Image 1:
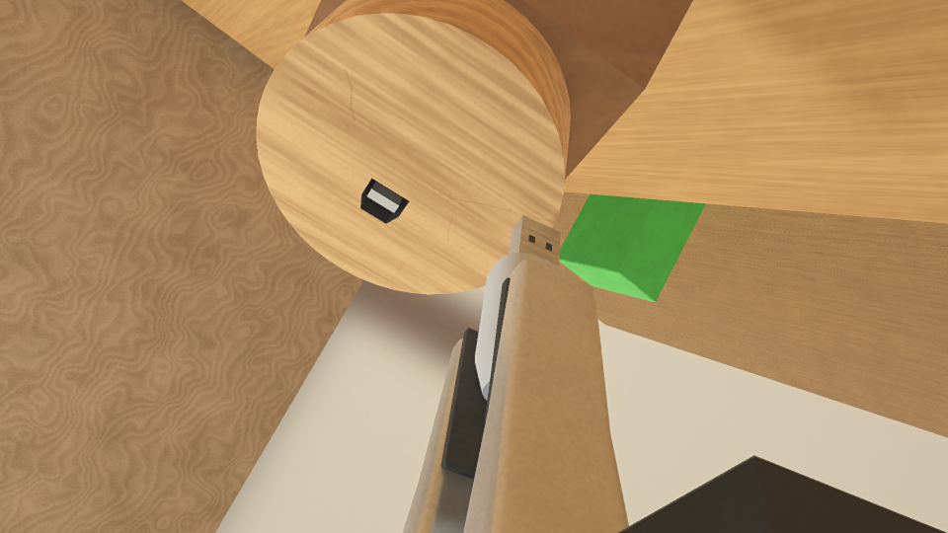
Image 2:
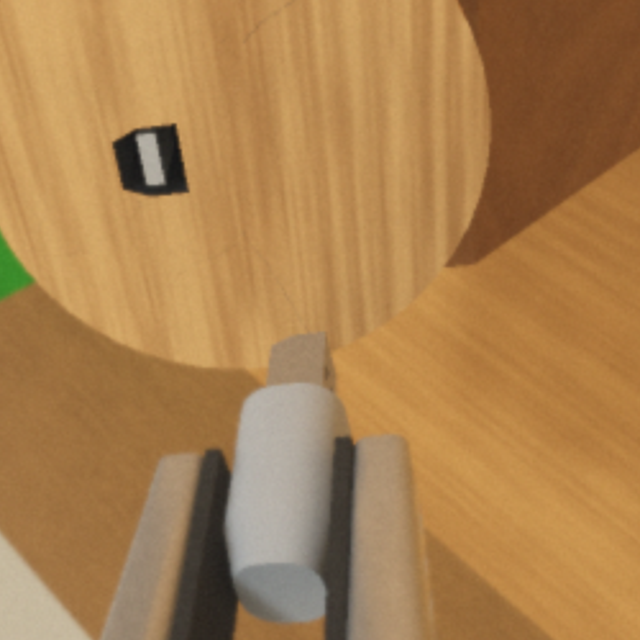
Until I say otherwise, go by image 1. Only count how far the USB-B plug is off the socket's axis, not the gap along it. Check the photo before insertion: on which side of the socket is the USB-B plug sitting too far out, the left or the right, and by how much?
The right, 29.9 mm

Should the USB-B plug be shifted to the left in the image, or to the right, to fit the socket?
It should be shifted to the left.

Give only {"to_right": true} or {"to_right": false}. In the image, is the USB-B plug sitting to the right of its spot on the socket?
{"to_right": true}

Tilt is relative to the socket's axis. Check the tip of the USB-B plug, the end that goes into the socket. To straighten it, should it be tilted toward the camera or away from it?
Away from it

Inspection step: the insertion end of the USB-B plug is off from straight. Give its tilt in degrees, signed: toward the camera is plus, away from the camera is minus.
5.5°

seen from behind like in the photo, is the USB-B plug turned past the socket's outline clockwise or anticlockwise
anticlockwise

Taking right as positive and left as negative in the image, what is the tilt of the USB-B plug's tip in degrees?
-3.8°
